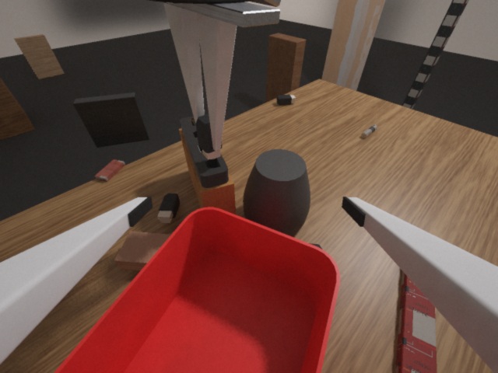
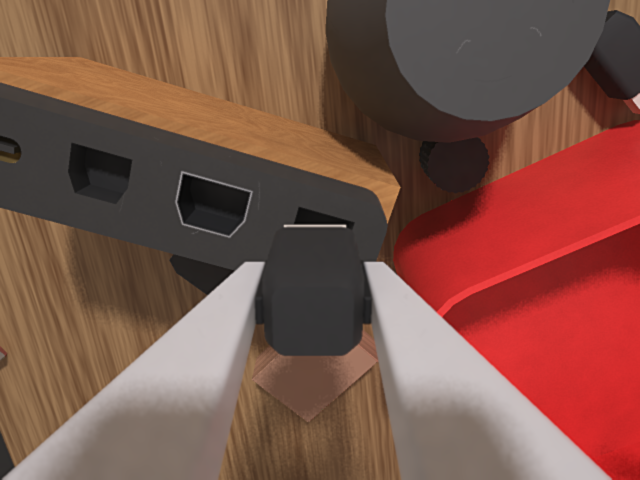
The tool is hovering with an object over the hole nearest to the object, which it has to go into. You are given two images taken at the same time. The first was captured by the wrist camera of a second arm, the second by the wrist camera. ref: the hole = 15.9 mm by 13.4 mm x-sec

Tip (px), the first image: (211, 154)
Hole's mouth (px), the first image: (212, 163)
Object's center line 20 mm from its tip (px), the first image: (209, 137)
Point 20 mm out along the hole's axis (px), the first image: (210, 147)
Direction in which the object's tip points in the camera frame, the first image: [-0.04, 0.72, 0.69]
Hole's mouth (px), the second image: (320, 236)
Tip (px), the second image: (315, 249)
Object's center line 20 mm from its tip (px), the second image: (314, 279)
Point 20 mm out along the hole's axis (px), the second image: (319, 265)
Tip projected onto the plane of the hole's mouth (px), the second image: (315, 235)
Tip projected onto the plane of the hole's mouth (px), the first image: (212, 162)

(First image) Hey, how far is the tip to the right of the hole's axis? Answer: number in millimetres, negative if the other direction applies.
-0.2

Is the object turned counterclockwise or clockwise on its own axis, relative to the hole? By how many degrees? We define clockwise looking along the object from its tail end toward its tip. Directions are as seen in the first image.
16.3 degrees counterclockwise

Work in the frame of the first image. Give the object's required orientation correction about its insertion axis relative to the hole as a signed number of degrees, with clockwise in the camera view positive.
16.3°

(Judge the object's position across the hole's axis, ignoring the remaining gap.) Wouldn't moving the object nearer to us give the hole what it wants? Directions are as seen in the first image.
Yes

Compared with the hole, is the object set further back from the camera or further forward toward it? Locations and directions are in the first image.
Further back

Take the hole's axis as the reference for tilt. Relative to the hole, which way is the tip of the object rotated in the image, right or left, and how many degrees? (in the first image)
Left, 2.0 degrees

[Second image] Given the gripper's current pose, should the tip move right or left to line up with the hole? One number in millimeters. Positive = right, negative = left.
1.2
